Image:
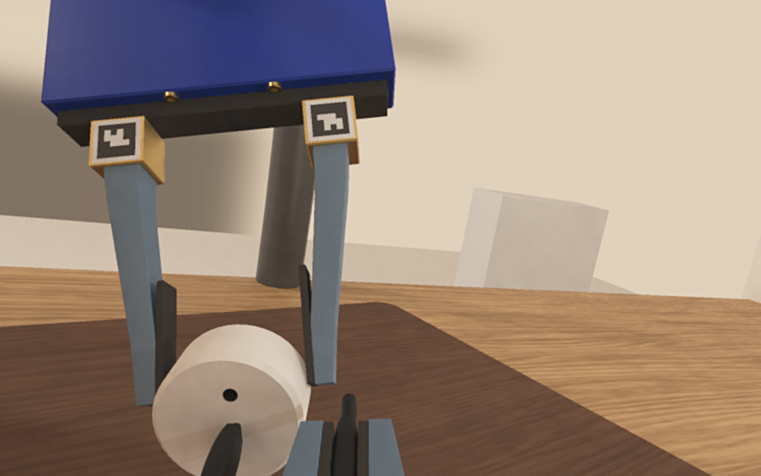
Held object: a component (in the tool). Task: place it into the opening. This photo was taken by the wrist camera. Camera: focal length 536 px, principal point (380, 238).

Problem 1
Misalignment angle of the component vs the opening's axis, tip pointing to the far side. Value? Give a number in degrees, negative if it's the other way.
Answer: -2

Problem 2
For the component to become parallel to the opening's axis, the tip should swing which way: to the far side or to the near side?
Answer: Far side
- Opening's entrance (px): (230, 395)
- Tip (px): (349, 399)
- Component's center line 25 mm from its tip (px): (345, 467)
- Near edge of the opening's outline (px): (231, 388)
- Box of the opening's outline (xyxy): [222, 388, 237, 401]
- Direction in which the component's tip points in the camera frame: [-0.02, -0.31, 0.95]
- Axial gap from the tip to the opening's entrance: 0.5 mm
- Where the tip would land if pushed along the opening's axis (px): (349, 398)
